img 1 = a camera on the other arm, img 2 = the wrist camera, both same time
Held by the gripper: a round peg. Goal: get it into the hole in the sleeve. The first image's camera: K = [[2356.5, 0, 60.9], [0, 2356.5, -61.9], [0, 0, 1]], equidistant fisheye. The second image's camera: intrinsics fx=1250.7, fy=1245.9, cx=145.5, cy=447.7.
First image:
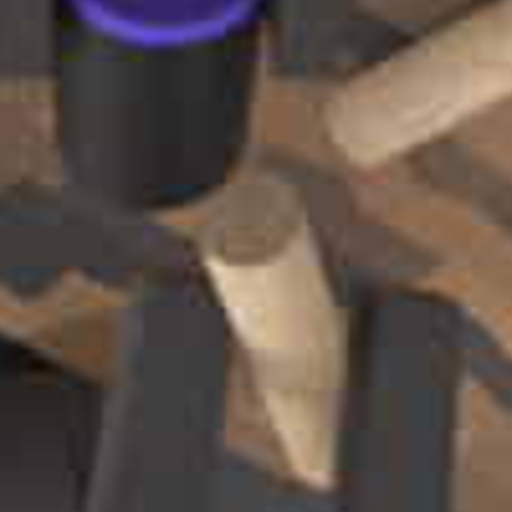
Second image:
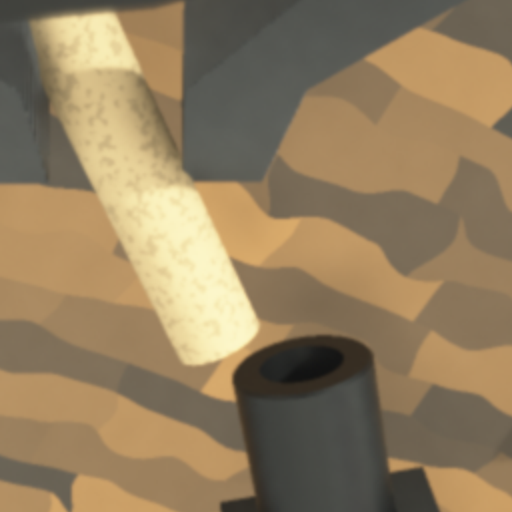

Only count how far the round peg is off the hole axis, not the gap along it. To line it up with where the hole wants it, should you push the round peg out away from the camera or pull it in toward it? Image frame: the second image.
Push out

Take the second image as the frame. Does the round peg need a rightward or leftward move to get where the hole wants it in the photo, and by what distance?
Rightward, 8.8 mm

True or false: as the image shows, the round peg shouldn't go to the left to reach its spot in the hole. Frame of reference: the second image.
True

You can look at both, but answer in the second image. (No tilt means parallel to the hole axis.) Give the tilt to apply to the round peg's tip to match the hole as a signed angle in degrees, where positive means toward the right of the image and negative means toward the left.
-13.2°

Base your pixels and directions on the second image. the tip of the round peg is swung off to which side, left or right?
right
